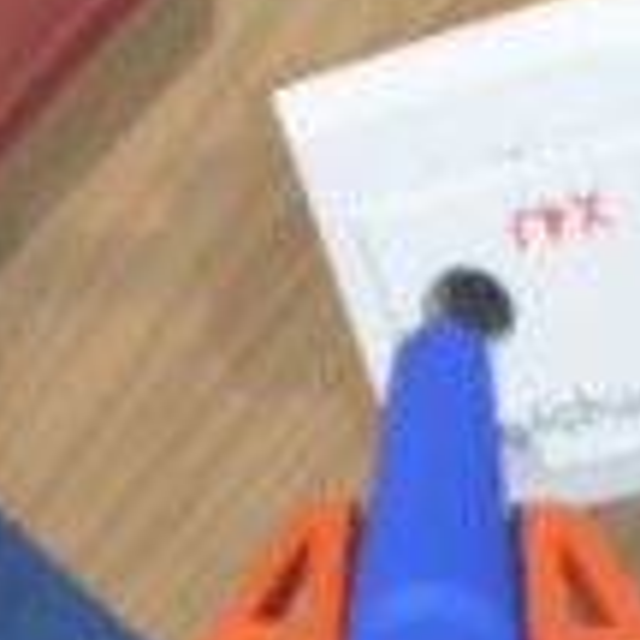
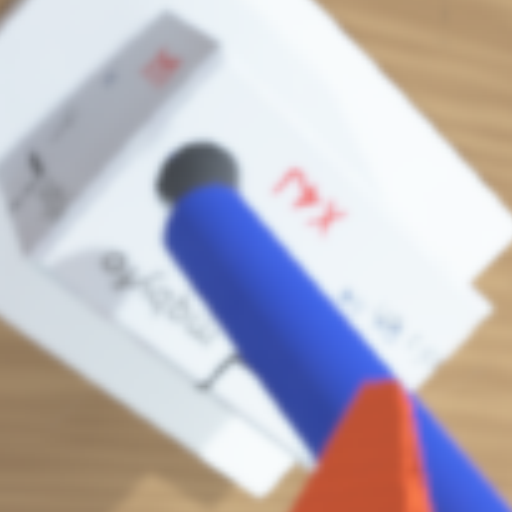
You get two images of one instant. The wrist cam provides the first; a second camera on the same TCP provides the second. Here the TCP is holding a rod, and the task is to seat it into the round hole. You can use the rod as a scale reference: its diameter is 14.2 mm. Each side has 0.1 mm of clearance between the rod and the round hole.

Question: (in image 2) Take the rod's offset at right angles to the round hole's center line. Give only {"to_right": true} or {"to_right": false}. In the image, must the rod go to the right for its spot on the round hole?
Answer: {"to_right": true}
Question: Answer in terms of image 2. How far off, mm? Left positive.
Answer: 3.4 mm
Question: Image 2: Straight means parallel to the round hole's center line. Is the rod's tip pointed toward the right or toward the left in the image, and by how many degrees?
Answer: Toward the left, 6°
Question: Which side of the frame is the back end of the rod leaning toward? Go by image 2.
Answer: Right
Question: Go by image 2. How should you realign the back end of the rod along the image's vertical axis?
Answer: Tilt it up
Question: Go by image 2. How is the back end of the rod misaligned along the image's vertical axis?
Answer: Tilted down
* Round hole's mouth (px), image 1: [467, 314]
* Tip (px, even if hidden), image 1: [442, 368]
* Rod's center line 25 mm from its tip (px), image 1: [440, 427]
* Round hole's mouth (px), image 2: [198, 183]
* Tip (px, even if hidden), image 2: [202, 221]
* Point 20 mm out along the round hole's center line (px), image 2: [233, 222]
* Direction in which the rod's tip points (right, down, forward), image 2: [-0.48, -0.65, 0.59]
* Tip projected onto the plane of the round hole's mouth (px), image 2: [178, 192]
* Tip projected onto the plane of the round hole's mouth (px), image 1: [465, 338]
